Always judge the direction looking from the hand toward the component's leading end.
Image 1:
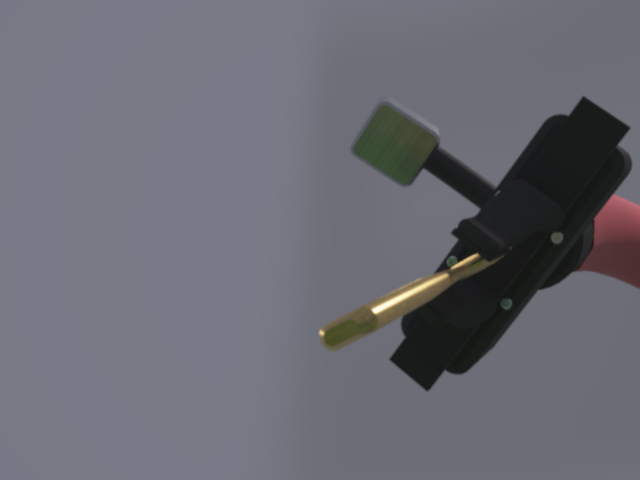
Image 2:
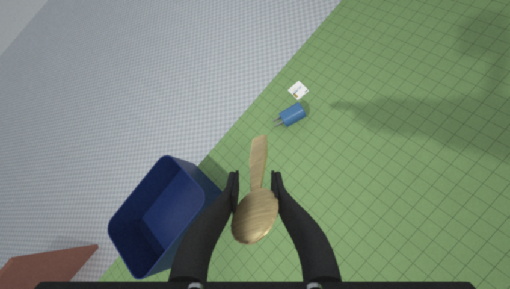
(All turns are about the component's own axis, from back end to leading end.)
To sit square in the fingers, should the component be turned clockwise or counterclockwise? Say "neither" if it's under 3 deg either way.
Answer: clockwise
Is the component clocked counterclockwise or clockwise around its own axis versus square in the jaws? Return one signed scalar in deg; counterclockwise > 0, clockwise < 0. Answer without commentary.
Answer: 25
